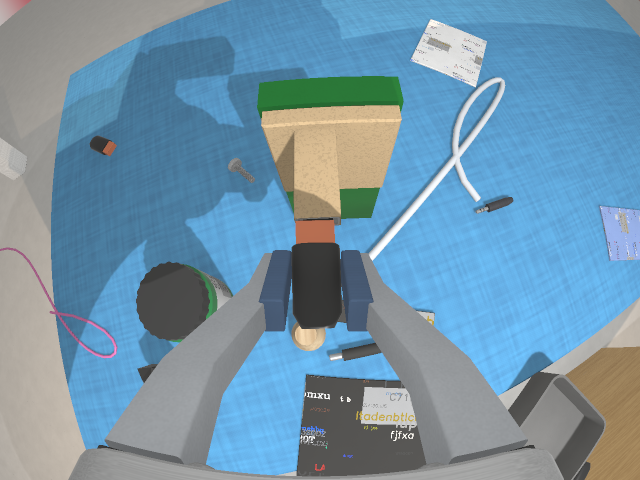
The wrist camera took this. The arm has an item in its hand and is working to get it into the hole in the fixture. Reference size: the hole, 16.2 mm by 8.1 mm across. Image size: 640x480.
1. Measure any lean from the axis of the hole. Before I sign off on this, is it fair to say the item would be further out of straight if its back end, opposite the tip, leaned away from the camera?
Yes

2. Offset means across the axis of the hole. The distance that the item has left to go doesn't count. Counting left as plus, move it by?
-1.4 mm
